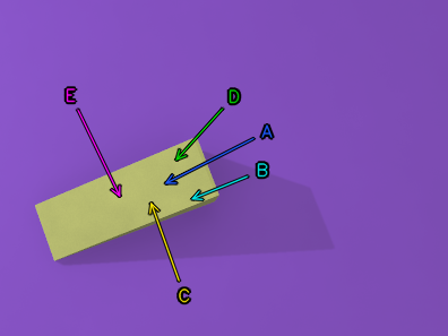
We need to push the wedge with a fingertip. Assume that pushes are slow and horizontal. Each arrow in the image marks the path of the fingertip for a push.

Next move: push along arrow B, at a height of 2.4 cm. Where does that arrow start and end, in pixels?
From [247, 176] to [192, 198]

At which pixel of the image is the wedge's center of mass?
[146, 193]

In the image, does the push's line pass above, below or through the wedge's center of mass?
Below it

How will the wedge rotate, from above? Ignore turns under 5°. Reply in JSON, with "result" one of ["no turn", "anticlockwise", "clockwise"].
{"result": "clockwise"}
